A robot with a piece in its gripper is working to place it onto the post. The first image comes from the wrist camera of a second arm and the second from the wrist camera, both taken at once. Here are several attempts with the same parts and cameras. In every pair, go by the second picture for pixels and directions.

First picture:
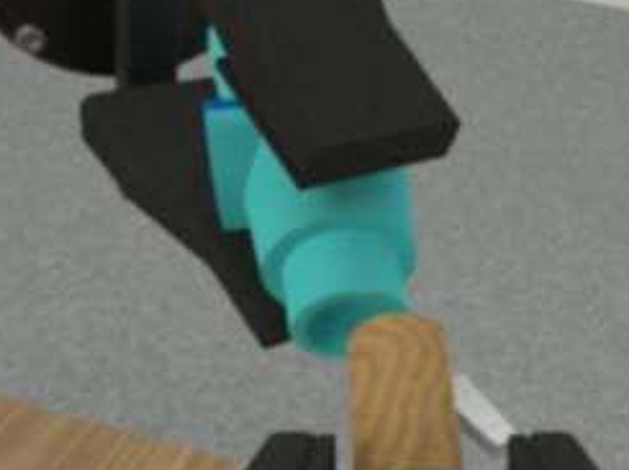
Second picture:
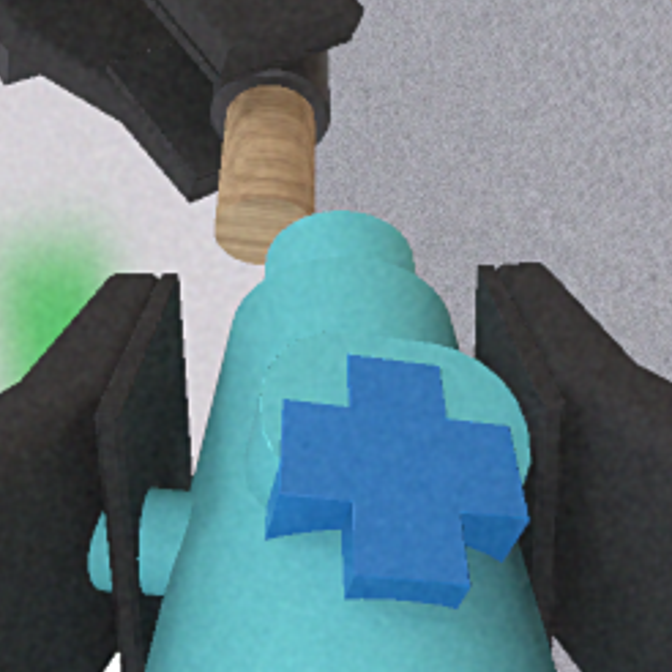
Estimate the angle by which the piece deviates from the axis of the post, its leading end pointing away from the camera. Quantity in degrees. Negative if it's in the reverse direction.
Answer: 6

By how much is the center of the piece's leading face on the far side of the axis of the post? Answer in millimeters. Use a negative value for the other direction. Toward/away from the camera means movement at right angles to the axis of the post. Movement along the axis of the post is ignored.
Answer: -4

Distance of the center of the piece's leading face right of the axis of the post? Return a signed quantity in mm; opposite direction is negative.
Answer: 8

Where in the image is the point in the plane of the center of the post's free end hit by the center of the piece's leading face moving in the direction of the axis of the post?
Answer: [337, 211]

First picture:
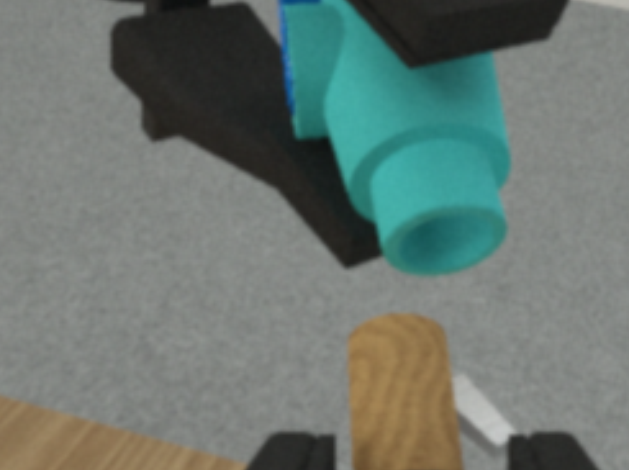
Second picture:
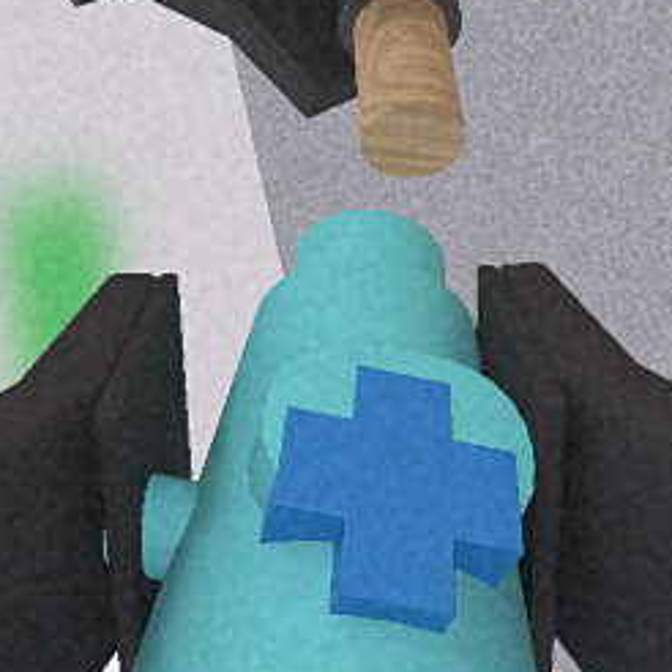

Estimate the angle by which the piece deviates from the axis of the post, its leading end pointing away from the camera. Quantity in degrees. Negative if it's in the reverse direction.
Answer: 9

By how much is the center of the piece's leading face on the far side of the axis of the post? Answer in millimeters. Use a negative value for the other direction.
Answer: 5

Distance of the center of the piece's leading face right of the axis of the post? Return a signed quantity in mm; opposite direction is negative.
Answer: -6

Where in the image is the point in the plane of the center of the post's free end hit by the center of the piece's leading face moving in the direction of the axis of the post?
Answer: [364, 178]

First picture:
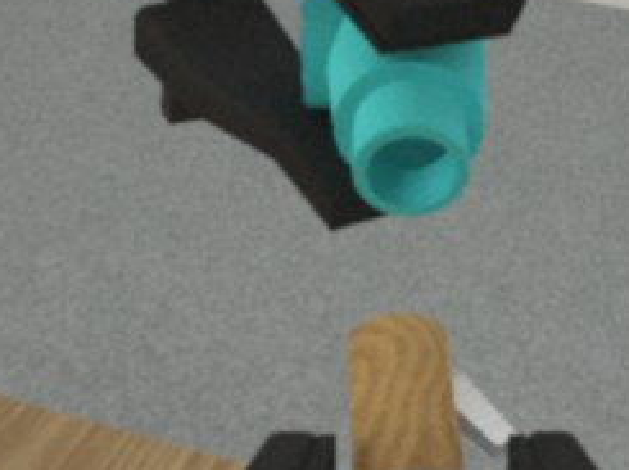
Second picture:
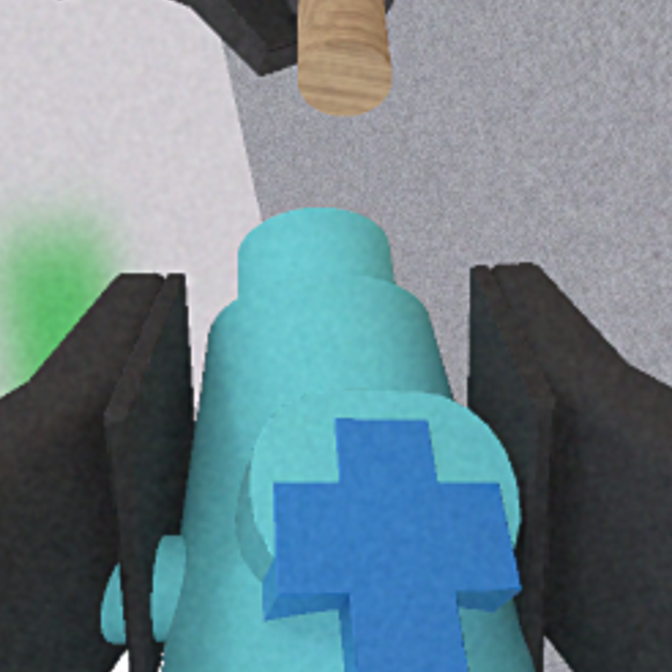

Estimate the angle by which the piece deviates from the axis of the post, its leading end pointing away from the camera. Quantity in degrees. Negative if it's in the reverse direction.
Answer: -4

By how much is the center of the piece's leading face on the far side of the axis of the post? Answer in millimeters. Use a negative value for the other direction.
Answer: 3

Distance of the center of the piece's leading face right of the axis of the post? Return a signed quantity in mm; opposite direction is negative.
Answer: -4

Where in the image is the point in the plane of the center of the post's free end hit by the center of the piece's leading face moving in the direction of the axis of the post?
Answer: [312, 98]

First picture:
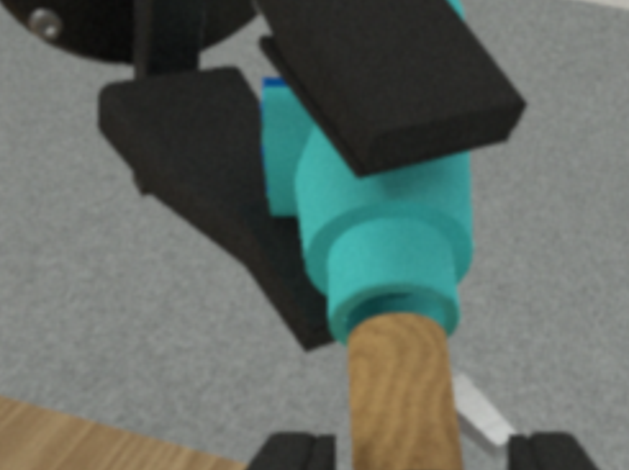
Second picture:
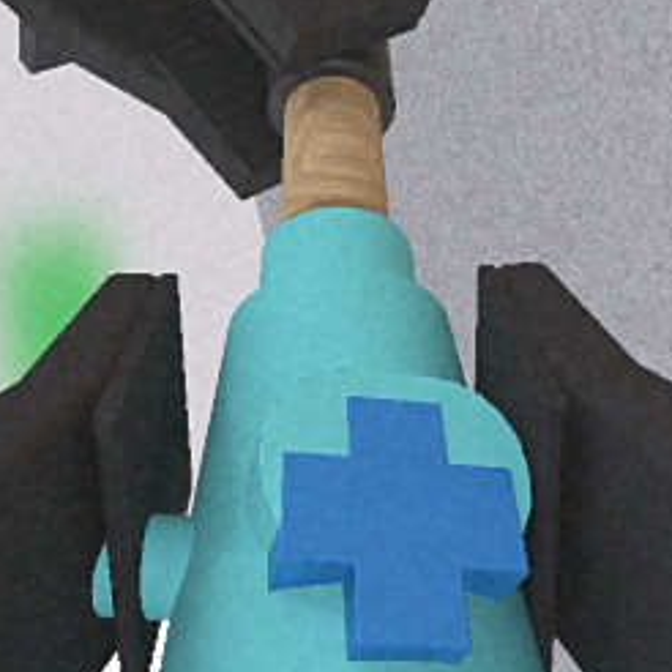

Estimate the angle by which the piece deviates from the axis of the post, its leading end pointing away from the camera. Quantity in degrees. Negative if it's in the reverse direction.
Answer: 0

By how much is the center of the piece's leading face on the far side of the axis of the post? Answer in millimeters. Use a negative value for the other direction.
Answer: 0

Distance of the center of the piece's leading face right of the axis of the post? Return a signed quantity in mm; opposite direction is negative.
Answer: 0

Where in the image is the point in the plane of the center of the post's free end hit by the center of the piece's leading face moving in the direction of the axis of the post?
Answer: [336, 235]

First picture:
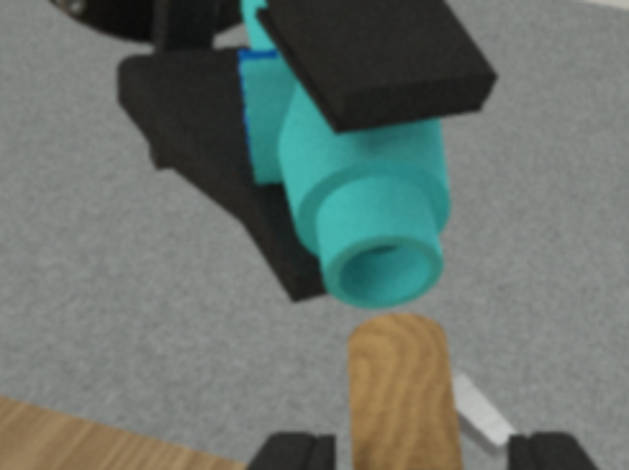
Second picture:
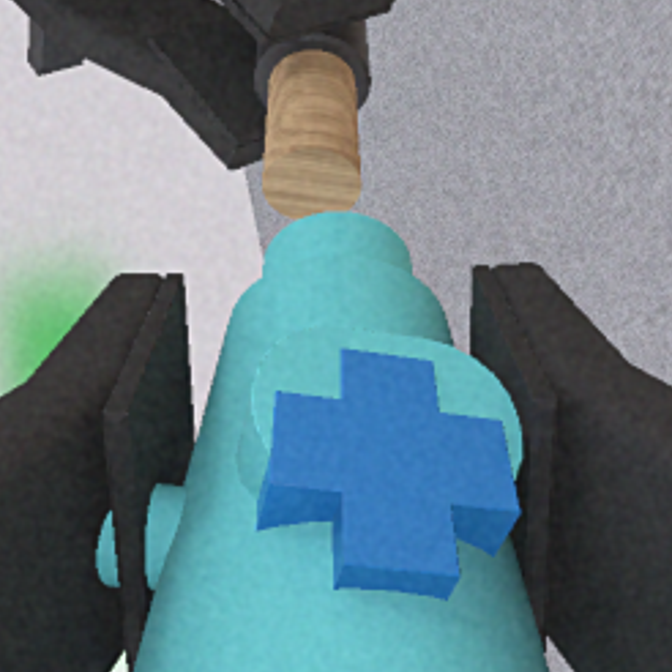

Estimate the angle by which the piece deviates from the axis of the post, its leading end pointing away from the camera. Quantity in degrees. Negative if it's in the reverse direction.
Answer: 5

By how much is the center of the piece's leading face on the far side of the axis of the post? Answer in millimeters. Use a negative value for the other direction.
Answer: 0

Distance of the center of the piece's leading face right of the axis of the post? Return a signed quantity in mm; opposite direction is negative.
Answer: 3

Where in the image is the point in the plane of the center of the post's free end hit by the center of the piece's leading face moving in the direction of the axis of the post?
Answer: [335, 186]

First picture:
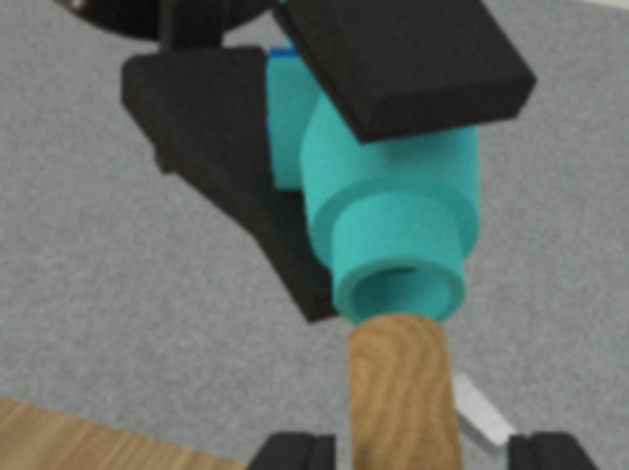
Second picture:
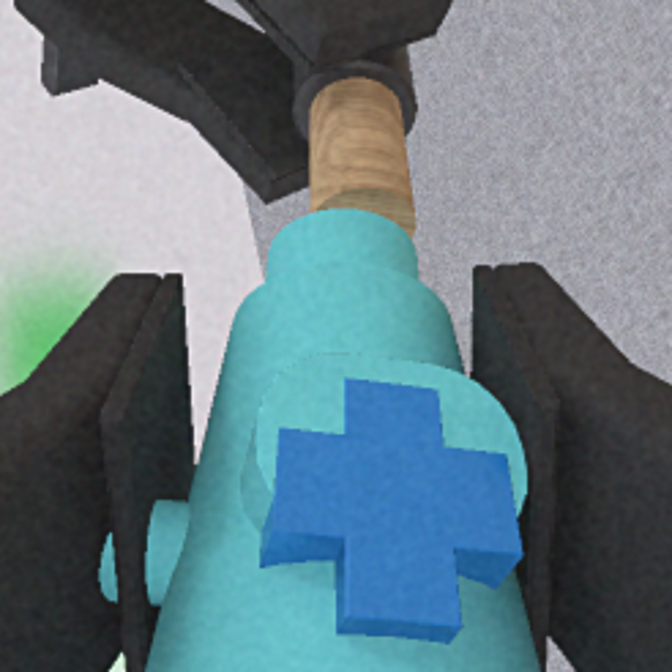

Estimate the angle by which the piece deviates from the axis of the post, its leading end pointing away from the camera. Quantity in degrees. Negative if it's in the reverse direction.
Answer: 0

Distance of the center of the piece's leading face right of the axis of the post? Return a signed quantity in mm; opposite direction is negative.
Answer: -2

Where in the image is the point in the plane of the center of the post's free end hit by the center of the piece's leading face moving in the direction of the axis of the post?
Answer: [341, 227]
